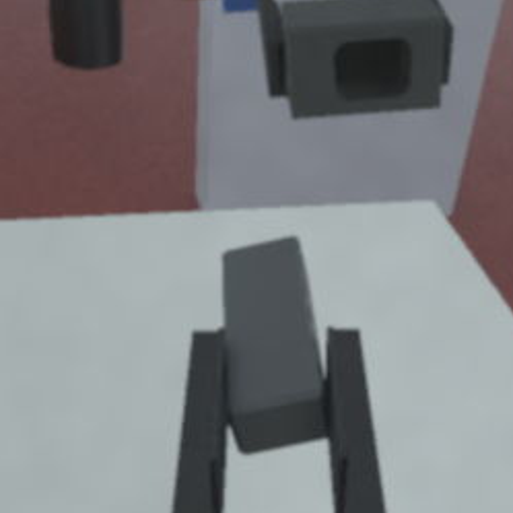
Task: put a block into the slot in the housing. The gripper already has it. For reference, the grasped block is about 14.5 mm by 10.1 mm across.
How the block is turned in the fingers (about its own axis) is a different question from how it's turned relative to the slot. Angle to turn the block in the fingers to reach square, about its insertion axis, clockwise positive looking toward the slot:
+12°

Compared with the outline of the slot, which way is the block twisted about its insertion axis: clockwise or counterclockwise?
It's twisted counterclockwise.

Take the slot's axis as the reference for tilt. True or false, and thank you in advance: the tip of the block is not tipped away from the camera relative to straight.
True

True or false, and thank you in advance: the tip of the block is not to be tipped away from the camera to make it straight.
False

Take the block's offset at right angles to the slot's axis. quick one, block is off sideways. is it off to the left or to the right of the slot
to the left

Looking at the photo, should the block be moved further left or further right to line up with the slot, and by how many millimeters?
Further right, 32.5 mm

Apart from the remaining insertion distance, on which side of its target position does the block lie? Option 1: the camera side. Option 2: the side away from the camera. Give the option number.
2

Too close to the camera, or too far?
Too far.

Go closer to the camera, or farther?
Closer.
